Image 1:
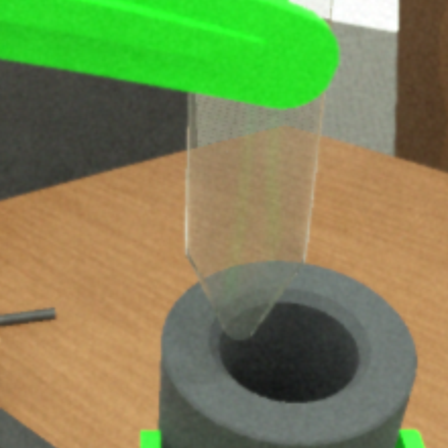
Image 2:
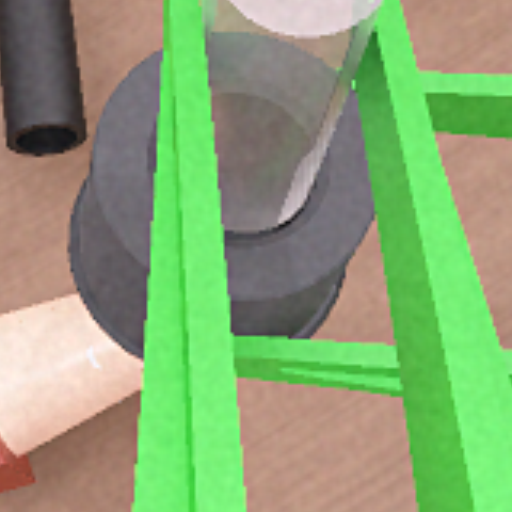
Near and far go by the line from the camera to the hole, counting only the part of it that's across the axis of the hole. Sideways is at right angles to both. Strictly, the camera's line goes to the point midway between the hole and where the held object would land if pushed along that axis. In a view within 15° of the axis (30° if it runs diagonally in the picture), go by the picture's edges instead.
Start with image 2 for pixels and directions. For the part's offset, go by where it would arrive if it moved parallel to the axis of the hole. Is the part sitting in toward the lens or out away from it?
in
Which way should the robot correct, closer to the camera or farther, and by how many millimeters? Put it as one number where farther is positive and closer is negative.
+7 mm
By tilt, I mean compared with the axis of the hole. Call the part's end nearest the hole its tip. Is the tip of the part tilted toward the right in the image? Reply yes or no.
yes
